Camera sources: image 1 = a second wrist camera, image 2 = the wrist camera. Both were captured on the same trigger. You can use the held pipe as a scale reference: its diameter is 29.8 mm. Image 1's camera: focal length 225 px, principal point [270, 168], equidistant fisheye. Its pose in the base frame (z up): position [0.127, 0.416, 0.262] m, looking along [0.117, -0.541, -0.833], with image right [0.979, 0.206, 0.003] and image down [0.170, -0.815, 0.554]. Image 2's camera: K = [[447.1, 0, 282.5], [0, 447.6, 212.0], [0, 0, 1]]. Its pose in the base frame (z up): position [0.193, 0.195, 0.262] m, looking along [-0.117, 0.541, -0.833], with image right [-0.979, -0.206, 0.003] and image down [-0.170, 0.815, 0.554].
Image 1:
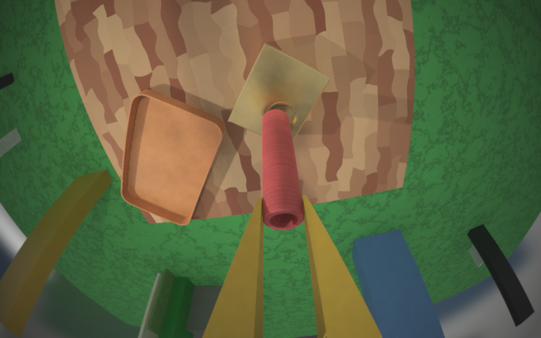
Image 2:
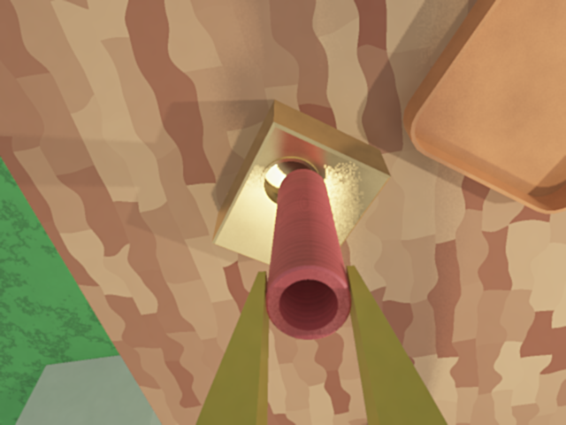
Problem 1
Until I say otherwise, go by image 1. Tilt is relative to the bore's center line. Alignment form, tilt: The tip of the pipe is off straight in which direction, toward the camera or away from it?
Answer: The tip is off straight by 13° toward the camera.
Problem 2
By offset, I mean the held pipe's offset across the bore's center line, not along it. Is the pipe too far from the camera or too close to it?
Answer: Too close to the camera, by 1.2 mm.
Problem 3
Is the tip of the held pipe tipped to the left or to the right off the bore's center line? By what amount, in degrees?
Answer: 0 degrees
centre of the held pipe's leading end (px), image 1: [275, 120]
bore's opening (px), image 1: [281, 118]
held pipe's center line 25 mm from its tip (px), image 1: [276, 134]
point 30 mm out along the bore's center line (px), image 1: [283, 128]
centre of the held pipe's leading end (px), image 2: [302, 193]
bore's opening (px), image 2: [290, 185]
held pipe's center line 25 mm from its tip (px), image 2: [303, 207]
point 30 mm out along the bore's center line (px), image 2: [291, 212]
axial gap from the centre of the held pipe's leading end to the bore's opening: 8.7 mm
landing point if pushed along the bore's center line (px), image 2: [302, 185]
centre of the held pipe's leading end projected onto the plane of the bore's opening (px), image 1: [275, 117]
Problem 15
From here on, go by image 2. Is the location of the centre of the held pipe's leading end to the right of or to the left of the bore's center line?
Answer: right
